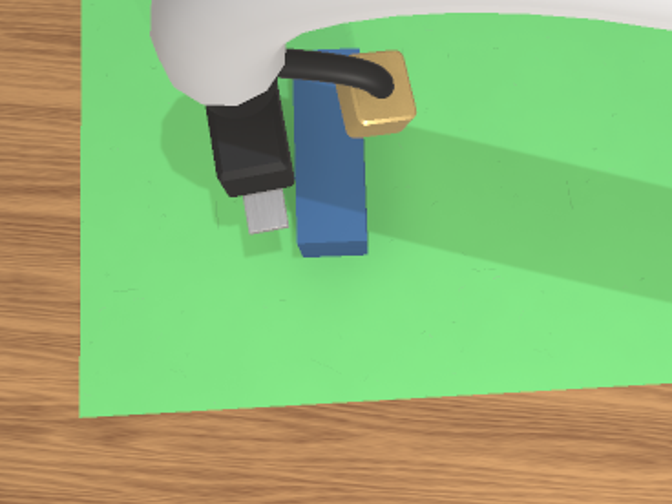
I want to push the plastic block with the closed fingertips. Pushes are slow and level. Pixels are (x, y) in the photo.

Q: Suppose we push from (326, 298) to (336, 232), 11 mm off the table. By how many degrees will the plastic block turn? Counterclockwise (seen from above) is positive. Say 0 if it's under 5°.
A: 0
